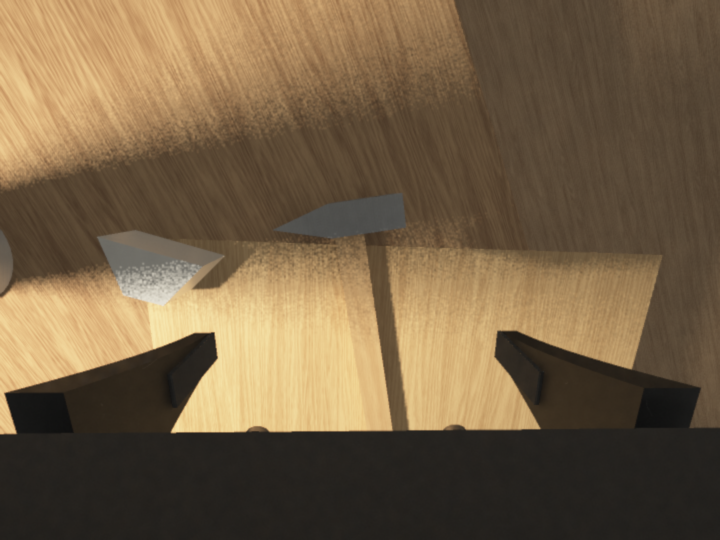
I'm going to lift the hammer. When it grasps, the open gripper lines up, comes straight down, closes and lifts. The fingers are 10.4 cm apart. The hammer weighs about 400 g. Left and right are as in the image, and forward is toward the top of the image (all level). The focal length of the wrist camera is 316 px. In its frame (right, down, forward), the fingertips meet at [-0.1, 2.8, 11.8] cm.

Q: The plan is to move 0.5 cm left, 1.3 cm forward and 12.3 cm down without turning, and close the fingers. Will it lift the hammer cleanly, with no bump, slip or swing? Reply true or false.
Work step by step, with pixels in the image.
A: Open fingertips: [279, 250] and [419, 250]
Their height above the table: 2.2 cm
Way in: clear.
Between the pads: nothing. They close 0.4 cm to the side of it.
Answer: false

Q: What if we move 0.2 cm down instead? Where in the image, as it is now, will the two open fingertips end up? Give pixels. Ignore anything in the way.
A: [220, 342] and [493, 340]

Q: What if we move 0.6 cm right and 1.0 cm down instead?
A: [242, 333] and [500, 332]
